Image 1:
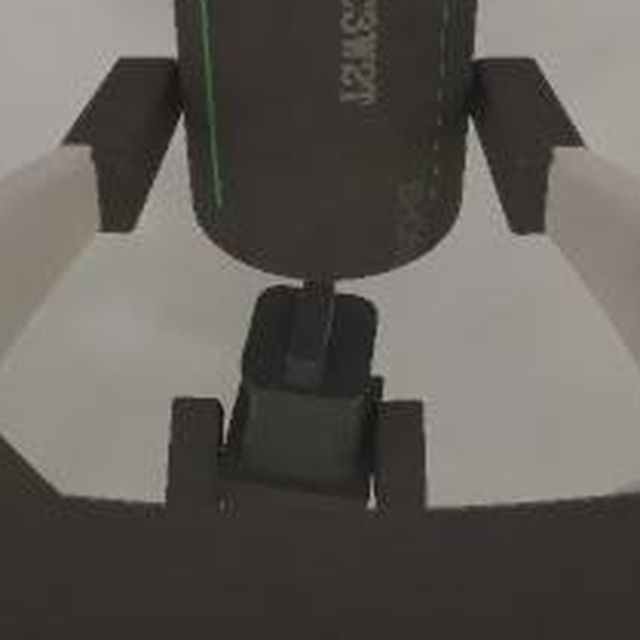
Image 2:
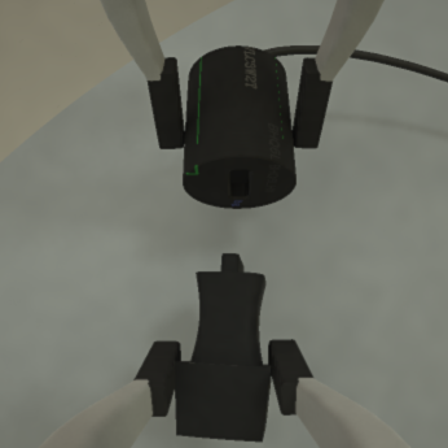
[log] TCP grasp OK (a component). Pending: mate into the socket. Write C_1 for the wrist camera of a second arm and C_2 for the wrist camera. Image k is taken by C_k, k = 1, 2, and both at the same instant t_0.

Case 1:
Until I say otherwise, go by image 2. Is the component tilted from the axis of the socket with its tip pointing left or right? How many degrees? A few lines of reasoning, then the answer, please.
Tip at (233, 260)
50 mm back along its center line: (225, 412)
If it were straight, that would be at (236, 414)
The difference has a component of 10.8 px left
At about 3.16 px/mm, that's 10.8 / 3.16 = 3.4 mm
Its tail end leans asin(3.4 / 50) = 4° that way, so its tip points right
Answer: 4° right
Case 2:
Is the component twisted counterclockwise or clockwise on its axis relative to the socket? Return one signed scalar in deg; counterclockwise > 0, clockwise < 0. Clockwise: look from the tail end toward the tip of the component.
7
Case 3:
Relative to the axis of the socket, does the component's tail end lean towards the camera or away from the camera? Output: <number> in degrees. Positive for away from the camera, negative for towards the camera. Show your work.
If it were straight, the component would be seen about 73° from end-on
It's seen about 77° from end-on
Its tail end leans 77 - 73 = 4° away from the camera, so its tip points towards the camera
Answer: 4
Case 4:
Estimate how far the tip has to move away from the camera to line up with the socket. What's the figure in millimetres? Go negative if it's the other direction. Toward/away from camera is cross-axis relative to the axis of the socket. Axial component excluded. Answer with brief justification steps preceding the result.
Image 2: tip at (233, 260), socket at (239, 185)
Image 1: tip at (312, 317), socket at (326, 193)
Let g be the gap along the axis, d the offset away from image 2's camera, and s the offset to the right in image 2
s ≈ -2.5 mm
In image 2 it looks 24.5 mm out along the axis: 0.89 g + 0.46 d = 24.5
In image 1 it looks 21.2 mm out along the axis: 0.78 g - 0.62 d + 0.02 s = 21.2
Solving: g = 27.4 mm, d = 0.2 mm
Answer: -0.2
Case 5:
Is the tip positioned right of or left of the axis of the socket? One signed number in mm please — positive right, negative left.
-2.5
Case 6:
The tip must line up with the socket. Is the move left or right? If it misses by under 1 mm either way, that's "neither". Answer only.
Right
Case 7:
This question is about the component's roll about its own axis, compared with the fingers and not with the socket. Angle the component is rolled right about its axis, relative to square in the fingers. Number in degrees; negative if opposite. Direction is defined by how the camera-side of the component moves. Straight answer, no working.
-7
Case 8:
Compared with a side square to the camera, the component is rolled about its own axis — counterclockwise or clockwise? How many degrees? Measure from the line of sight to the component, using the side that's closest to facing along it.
7° counterclockwise
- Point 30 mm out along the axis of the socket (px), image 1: (328, 329)
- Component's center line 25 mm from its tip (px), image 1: (306, 400)
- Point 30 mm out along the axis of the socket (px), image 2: (241, 267)
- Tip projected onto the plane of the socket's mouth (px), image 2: (232, 186)
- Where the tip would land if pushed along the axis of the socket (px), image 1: (309, 191)
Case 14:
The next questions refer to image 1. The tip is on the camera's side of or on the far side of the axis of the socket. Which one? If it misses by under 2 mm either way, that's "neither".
neither
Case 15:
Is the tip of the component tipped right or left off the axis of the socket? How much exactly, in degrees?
4° right
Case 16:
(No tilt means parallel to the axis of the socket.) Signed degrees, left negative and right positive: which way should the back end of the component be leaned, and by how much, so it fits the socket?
+4°
